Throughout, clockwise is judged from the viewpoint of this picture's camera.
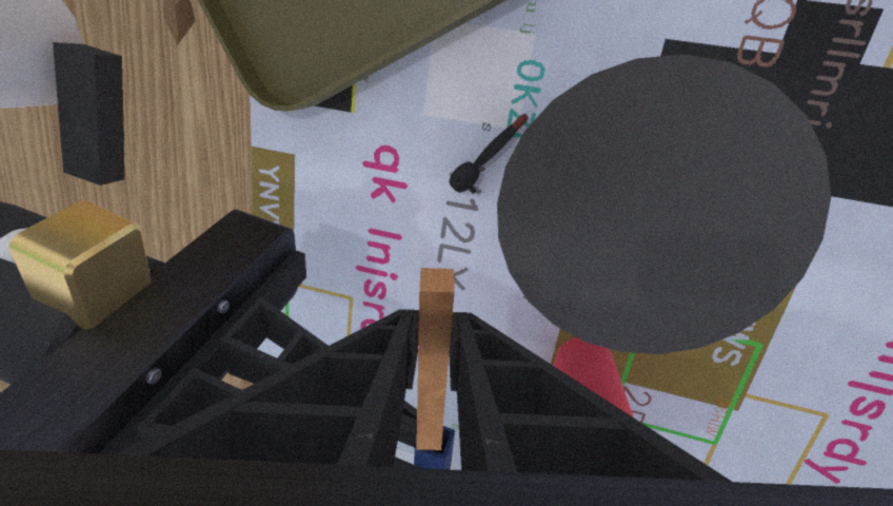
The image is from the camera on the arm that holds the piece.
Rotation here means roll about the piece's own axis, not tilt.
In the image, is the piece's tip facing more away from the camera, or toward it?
away
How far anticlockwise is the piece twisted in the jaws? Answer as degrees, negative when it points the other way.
2
